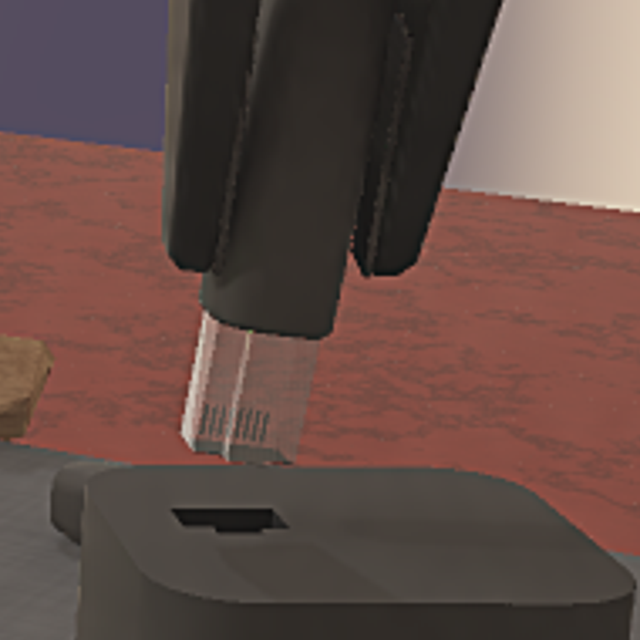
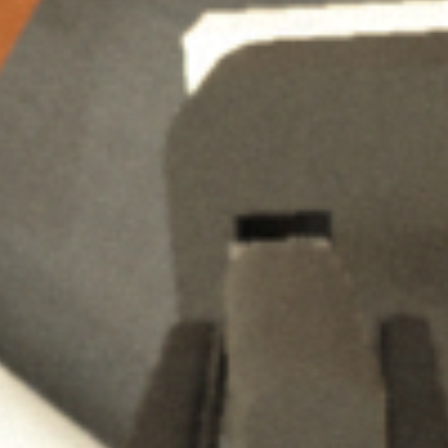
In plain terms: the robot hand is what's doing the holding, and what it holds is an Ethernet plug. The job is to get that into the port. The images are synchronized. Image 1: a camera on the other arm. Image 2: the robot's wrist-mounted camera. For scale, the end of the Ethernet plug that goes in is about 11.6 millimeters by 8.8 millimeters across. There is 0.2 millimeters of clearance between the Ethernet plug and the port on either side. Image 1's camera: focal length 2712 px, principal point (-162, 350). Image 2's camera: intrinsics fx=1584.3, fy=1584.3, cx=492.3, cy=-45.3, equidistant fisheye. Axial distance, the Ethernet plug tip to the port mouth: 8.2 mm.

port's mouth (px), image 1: (229, 518)
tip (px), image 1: (237, 450)
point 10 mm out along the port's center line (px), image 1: (236, 432)
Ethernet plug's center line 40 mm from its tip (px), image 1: (308, 96)
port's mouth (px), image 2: (284, 239)
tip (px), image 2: (280, 267)
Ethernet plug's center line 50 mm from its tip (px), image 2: (309, 425)
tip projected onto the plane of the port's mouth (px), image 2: (284, 248)
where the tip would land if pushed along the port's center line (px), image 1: (231, 521)

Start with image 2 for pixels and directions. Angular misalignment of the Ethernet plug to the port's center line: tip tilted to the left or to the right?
left

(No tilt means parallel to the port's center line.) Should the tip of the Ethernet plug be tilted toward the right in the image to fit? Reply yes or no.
yes

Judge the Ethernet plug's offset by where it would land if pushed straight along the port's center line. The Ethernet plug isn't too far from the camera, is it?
Yes, it is.

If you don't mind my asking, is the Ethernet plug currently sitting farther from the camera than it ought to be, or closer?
farther
